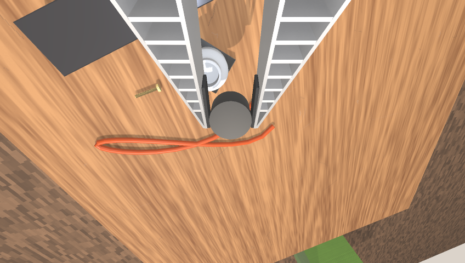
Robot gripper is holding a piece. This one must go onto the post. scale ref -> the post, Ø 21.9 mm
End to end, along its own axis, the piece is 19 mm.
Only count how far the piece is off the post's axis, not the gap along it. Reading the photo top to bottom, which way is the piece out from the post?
Toward the bottom
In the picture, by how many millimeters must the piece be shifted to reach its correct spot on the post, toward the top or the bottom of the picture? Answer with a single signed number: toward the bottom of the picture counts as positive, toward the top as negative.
-20.9 mm
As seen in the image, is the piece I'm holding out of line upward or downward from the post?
downward
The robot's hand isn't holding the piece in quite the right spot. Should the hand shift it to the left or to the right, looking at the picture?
It should shift it to the left.
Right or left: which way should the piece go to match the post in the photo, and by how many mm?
Left, 16.3 mm
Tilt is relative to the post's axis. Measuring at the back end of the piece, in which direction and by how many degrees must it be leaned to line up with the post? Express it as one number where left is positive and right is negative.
-4.2°
